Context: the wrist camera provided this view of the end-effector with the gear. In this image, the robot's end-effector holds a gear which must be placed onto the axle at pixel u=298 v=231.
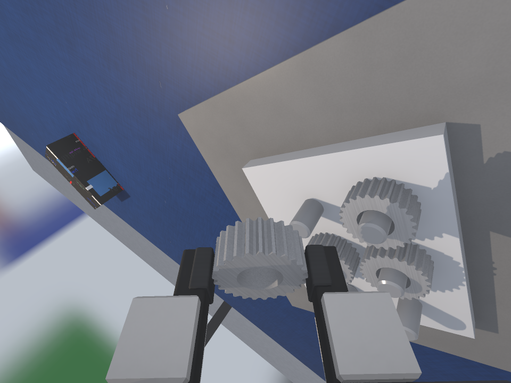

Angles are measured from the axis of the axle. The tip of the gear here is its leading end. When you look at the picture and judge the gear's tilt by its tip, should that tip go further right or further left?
The tip should go further right.

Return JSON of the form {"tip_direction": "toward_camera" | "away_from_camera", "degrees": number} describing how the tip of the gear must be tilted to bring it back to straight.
{"tip_direction": "toward_camera", "degrees": 10}

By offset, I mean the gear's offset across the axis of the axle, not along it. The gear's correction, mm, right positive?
12.3 mm

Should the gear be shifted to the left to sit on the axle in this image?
No

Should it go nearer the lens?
No

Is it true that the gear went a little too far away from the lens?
No
